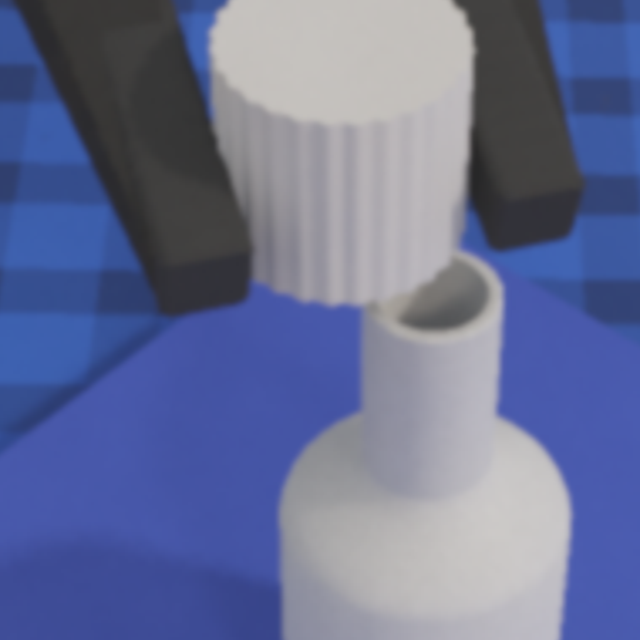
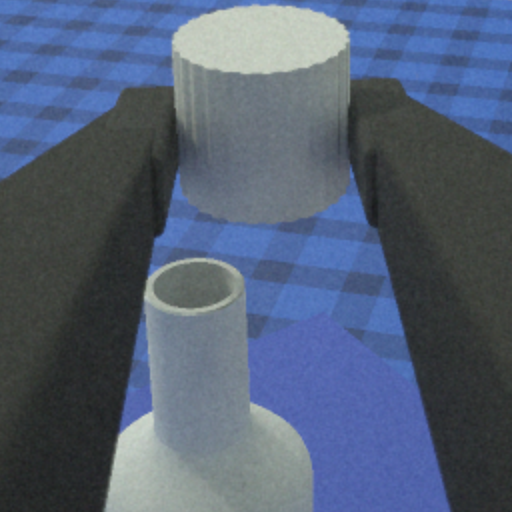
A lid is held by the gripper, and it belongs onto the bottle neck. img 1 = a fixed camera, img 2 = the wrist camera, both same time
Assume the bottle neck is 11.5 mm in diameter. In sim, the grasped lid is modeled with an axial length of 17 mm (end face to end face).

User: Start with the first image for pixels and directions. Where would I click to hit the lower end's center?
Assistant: (342, 220)
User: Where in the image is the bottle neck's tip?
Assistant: (432, 292)
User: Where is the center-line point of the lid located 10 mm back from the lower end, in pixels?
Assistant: (341, 120)
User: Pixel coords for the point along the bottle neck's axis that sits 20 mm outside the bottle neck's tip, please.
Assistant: (439, 101)
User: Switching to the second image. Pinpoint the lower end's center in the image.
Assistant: (265, 180)
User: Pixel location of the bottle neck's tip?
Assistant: (194, 284)
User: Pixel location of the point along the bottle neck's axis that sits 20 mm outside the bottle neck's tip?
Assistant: (185, 127)
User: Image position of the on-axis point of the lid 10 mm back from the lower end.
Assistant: (262, 99)
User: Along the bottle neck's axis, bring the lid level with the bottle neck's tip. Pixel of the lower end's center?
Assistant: (268, 270)
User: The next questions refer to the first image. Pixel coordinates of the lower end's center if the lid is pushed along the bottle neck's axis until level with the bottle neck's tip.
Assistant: (342, 330)
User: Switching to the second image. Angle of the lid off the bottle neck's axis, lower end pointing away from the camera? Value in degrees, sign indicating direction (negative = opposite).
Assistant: 0
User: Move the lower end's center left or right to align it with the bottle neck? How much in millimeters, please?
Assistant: left, 8.5 mm
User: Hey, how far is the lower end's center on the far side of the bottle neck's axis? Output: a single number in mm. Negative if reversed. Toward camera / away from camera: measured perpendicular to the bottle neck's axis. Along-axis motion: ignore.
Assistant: +2.0
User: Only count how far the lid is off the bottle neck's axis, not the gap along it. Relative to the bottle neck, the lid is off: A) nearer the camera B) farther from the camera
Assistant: B
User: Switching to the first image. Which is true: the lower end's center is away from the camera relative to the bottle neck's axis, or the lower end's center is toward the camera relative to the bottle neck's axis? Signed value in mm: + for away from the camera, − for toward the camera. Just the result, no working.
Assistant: -4.7
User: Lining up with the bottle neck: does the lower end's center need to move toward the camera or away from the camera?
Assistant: away
